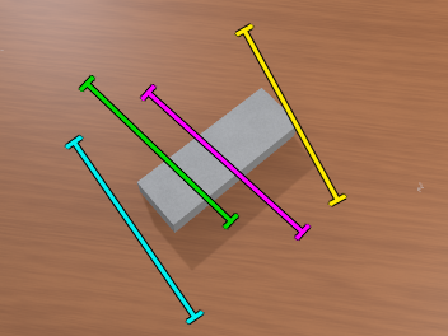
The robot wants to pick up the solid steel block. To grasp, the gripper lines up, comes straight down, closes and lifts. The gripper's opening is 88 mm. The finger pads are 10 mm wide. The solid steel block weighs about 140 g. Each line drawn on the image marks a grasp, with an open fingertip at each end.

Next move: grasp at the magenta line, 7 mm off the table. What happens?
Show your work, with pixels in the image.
Open fingertips: (148, 92) and (302, 232)
Way in: clear.
The fingers overlap it by 5 mm from their tips.
Width at the pads: 22 mm
Once gripped, the pads press on it head-on.
Weight: about 140 g
Center of mass: (219, 157), 0 mm horizontally from the middle of where it's gripped
The pads can hold that.
Answer: It's held firmly, and lifts cleanly.
